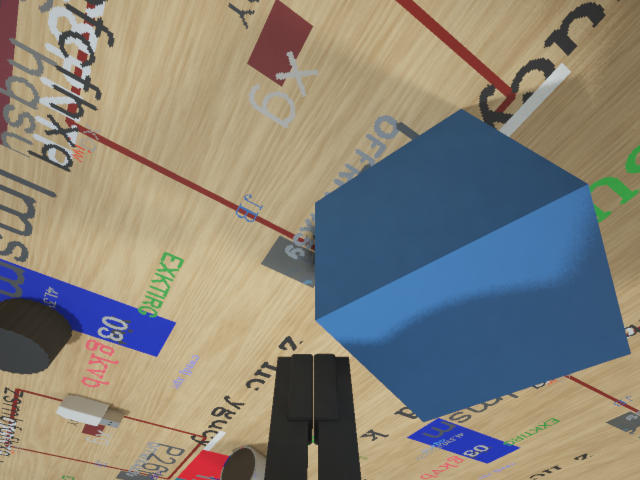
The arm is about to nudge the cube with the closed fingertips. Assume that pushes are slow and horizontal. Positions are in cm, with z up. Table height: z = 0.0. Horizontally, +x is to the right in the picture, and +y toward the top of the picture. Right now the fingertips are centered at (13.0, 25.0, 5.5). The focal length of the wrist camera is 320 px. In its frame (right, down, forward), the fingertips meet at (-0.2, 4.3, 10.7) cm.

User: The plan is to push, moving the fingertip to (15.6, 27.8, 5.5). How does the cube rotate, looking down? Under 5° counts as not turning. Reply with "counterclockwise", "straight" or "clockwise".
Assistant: clockwise

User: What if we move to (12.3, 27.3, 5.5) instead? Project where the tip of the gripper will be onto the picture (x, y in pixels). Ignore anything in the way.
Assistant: (287, 321)

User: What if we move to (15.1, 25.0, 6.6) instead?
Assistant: (383, 397)

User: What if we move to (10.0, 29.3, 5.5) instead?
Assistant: (195, 269)
